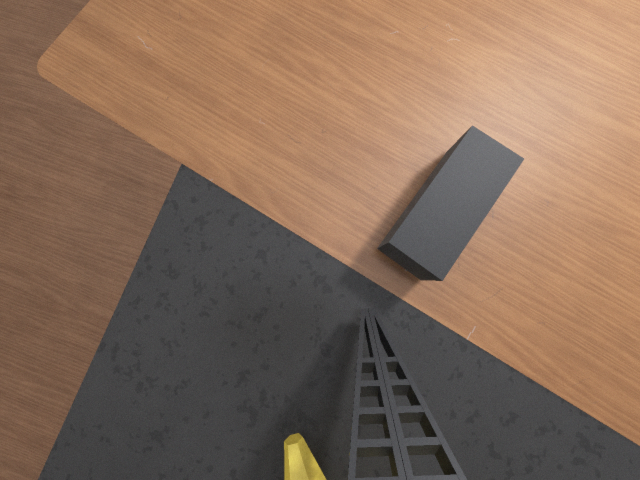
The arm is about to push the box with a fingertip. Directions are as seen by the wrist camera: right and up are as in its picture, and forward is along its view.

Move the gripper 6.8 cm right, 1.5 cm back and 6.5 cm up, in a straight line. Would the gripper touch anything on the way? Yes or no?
Yes
